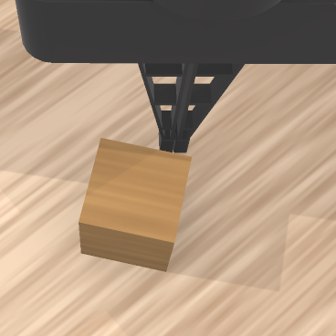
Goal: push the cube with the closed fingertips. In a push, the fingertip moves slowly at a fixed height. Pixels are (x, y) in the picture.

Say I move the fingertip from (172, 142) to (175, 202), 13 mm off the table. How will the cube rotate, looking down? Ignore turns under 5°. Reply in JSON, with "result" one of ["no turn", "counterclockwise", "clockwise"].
{"result": "clockwise"}
